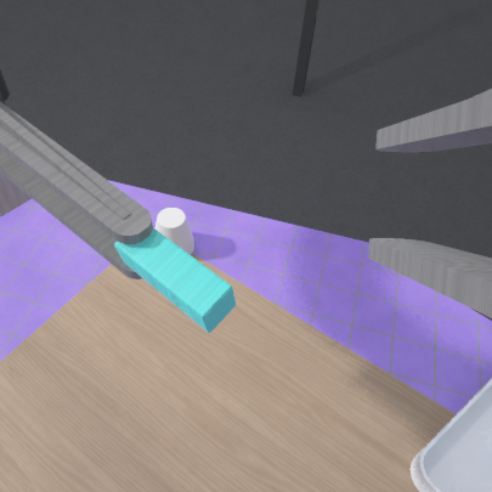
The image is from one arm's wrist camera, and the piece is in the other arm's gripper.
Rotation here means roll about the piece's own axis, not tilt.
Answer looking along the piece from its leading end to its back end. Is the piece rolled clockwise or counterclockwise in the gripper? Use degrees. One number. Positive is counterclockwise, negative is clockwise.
+10

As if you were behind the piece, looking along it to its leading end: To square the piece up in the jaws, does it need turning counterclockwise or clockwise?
Counterclockwise

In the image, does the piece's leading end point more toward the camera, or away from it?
Toward

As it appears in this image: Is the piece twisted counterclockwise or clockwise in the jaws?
Counterclockwise
